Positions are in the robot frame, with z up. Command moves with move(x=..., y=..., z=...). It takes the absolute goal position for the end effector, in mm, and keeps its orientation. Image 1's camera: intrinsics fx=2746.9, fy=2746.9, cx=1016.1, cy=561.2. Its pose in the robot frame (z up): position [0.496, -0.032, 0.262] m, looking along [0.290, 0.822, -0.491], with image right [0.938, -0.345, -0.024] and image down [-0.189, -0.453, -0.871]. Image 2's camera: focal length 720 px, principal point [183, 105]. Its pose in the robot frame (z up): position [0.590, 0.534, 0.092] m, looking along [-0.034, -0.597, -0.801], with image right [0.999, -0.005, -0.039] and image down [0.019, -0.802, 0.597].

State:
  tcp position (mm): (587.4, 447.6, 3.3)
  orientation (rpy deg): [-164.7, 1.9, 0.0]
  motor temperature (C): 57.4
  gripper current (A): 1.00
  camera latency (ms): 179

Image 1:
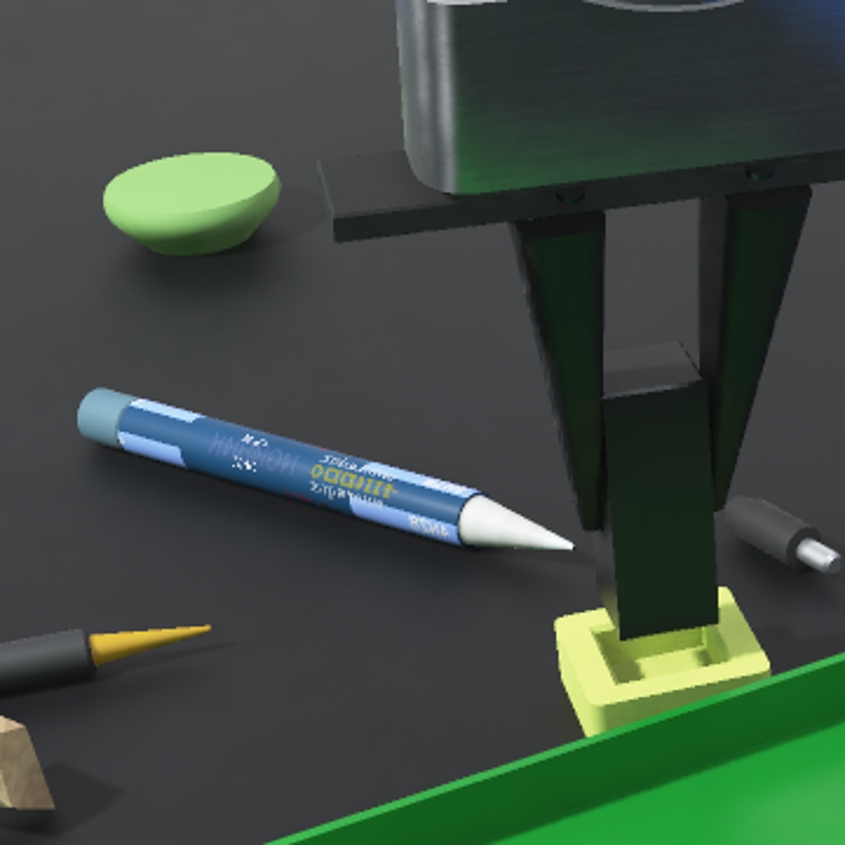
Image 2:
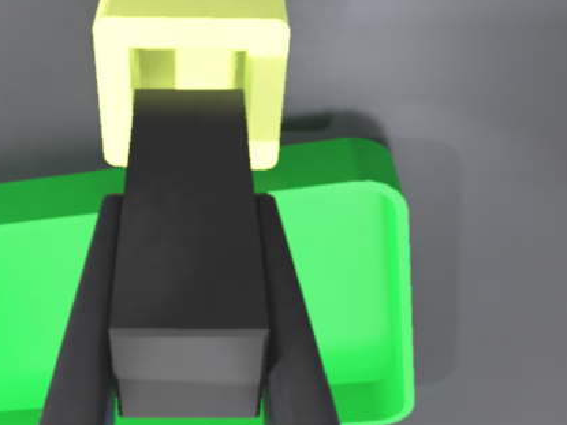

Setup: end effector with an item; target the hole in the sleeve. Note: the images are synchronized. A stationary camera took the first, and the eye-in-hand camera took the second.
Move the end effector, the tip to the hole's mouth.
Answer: move(x=587.5, y=448.8, z=-5.2)
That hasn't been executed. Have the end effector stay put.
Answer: move(x=587.4, y=447.6, z=3.3)
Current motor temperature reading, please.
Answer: 57.4 C
